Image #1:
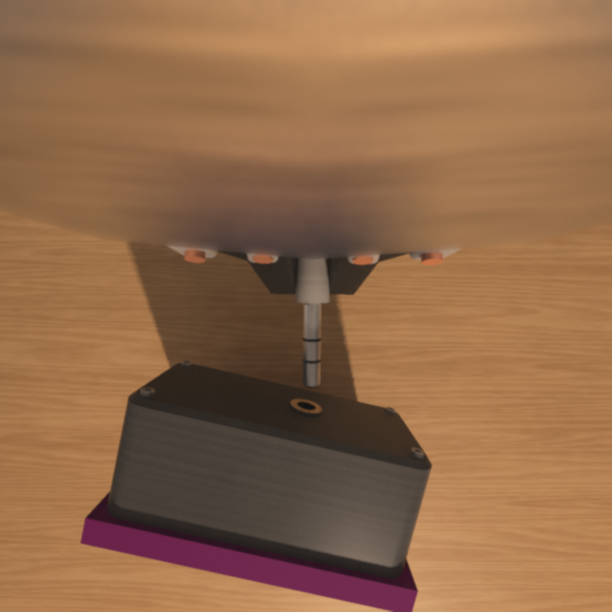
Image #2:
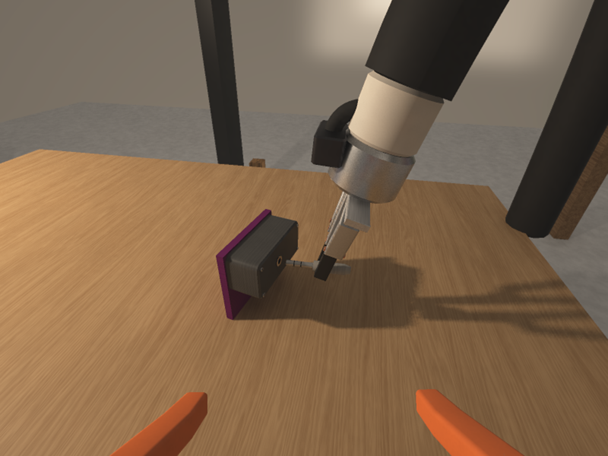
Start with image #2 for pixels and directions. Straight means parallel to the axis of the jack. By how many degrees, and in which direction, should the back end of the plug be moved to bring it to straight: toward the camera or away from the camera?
9°, toward the camera
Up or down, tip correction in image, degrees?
Up 9°
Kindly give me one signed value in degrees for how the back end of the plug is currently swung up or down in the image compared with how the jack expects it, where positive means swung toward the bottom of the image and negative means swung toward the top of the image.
-9°
